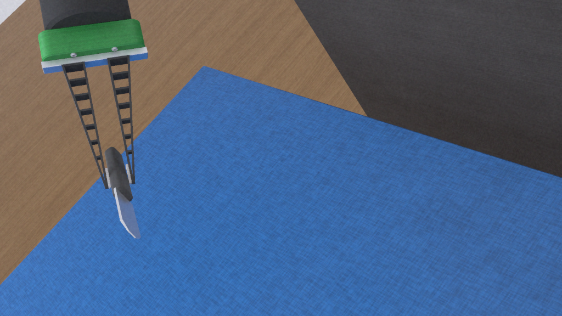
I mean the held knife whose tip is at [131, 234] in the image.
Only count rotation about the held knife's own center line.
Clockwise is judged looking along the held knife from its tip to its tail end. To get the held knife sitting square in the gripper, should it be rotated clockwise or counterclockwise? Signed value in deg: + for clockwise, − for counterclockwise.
31
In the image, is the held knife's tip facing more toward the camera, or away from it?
Toward
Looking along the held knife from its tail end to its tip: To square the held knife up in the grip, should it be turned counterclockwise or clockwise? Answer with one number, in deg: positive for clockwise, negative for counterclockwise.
-31
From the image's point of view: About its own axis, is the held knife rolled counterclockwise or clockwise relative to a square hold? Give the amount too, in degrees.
31 deg counterclockwise
